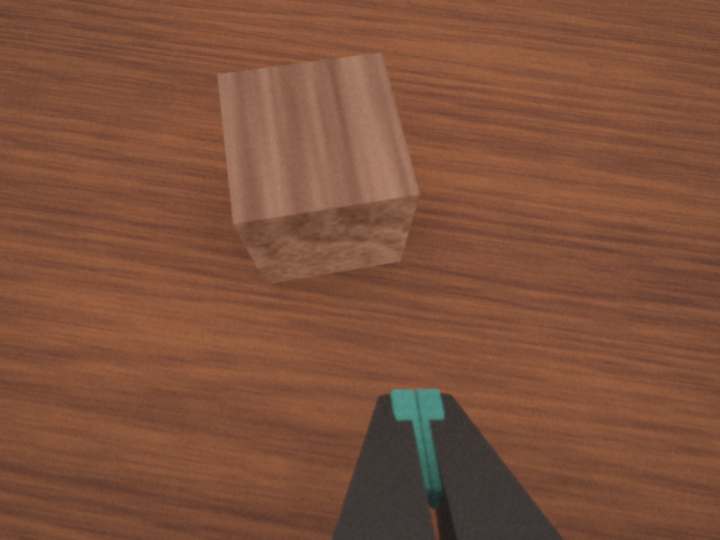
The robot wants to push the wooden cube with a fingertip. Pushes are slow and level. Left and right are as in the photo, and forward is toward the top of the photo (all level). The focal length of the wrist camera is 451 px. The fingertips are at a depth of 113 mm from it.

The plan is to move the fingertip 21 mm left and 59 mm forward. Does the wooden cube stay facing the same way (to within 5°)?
Yes.

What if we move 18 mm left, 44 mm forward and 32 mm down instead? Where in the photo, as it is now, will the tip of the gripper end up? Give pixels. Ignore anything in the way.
(346, 273)

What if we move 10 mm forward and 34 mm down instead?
(398, 374)
